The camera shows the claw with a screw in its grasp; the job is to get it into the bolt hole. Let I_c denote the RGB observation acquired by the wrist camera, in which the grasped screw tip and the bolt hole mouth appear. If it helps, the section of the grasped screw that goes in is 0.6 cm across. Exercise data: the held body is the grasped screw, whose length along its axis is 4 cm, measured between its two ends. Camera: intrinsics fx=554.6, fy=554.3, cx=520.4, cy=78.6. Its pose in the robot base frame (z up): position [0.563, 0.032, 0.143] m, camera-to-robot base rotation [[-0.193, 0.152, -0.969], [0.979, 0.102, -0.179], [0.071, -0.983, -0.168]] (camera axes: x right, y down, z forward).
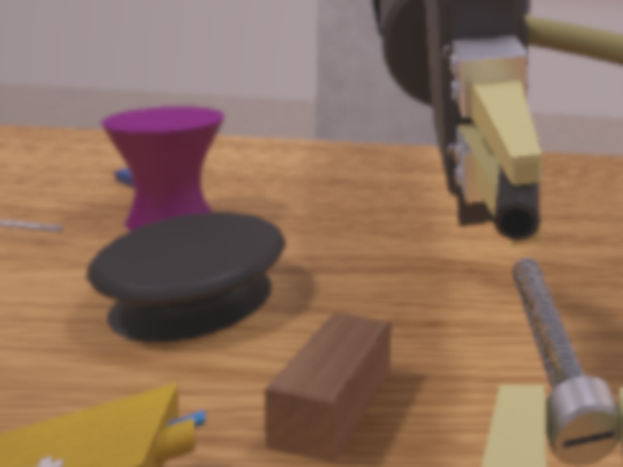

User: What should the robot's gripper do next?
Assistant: Tilt the screw's back end 14 deg left and 6 deg farther from the camera, pivoting on its tip. Move the screw 0.21 cm left and 0.73 cm closer to the camera. Then slide it straight in.
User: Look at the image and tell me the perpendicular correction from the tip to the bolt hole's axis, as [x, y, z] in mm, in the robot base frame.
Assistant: [2.1, -2.0, 7.0]
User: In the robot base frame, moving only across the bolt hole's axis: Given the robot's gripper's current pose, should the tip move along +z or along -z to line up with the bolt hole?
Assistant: +z
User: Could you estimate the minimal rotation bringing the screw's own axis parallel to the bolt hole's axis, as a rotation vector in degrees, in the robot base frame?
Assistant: [-4, 5, -14]
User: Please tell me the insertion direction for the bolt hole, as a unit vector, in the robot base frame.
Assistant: [-0.96, -0.18, 0.23]
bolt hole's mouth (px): x=516, y=222
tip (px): x=525, y=268
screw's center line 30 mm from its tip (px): x=568, y=384
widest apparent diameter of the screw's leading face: 28 px
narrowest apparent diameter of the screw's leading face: 23 px
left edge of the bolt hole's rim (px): x=500, y=222
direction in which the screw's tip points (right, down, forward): [-0.22, -0.30, 0.93]
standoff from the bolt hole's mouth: 0.57 cm
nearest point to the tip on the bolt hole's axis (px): x=515, y=240
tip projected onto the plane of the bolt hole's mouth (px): x=525, y=250
